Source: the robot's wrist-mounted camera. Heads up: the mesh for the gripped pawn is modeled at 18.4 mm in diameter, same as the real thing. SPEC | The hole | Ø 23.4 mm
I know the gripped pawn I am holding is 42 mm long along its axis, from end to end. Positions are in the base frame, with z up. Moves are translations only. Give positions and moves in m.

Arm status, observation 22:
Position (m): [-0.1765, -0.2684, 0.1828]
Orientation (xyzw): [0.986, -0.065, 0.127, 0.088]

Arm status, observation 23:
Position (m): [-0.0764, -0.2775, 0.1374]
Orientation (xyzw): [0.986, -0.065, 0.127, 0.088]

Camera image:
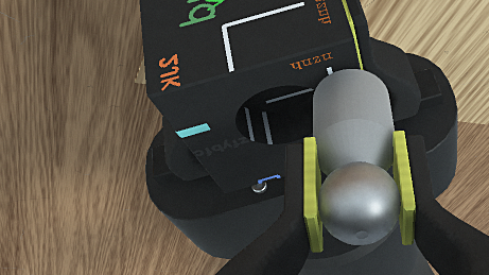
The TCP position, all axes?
[-0.0764, -0.2775, 0.1374]
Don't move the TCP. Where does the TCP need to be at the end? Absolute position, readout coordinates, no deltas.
[-0.0764, -0.2775, 0.1374]
